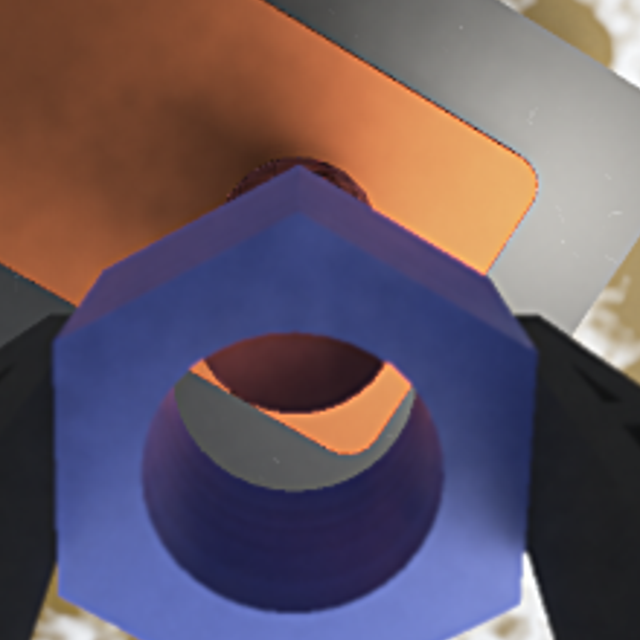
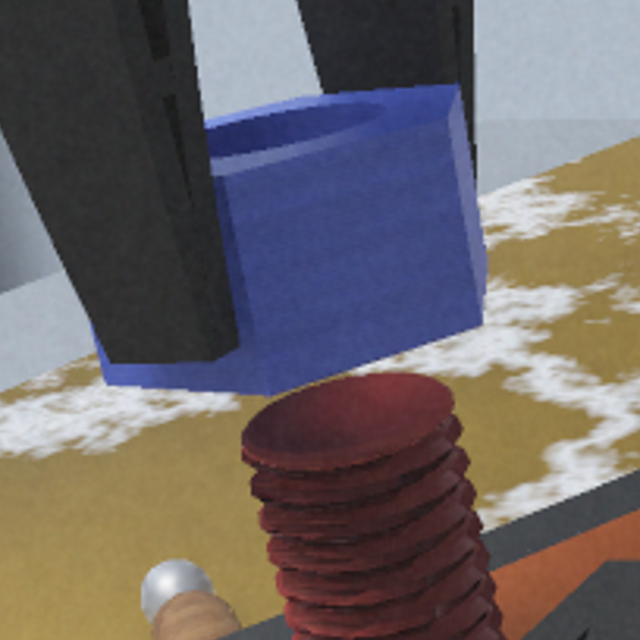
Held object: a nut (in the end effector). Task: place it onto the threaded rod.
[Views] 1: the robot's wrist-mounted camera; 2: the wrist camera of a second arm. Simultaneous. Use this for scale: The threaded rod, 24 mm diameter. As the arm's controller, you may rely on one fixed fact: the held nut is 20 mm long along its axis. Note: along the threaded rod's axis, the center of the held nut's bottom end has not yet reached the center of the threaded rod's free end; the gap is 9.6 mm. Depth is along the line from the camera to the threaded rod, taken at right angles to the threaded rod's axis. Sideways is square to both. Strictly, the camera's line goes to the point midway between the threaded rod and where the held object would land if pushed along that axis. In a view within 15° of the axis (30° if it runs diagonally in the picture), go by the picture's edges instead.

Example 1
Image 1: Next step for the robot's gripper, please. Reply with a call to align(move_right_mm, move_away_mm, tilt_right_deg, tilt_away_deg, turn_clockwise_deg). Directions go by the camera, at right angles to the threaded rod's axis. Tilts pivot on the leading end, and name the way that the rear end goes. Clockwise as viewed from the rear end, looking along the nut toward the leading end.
align(0.0, -2.9, 0, 0, 0)
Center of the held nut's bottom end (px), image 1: (294, 378)
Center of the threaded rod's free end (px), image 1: (295, 319)
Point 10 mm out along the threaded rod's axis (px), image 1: (295, 352)
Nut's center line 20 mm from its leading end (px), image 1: (292, 474)
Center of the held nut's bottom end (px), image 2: (305, 323)
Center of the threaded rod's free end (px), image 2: (345, 410)
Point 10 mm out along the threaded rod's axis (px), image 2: (325, 319)
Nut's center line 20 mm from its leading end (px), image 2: (268, 134)
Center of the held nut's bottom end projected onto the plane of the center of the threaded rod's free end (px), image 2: (324, 408)
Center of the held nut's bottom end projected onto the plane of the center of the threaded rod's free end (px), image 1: (295, 344)
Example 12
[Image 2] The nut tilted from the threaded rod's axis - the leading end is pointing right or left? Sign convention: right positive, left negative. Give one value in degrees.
0
